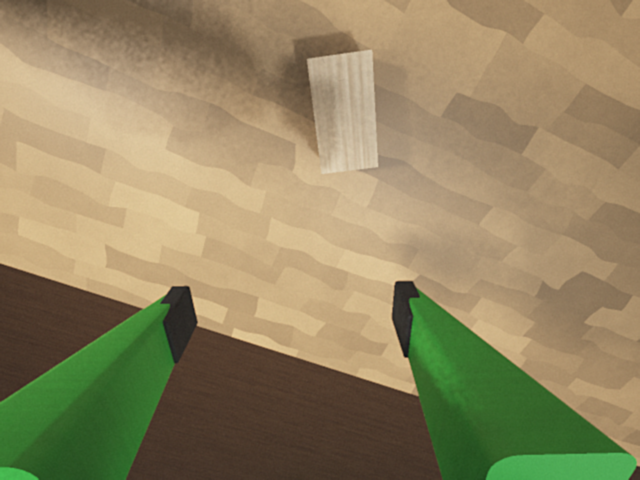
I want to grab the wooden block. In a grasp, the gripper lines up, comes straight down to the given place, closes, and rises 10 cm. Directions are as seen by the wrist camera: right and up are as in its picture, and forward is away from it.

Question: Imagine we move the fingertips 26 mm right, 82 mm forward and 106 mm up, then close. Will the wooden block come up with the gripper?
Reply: Yes

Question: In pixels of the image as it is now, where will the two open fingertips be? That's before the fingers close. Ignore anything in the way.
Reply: [288, 103] and [405, 100]

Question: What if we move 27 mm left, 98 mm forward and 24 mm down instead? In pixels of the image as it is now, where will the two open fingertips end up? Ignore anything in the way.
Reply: [210, 312] and [318, 309]

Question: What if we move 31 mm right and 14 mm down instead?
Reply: [282, 342] and [479, 338]
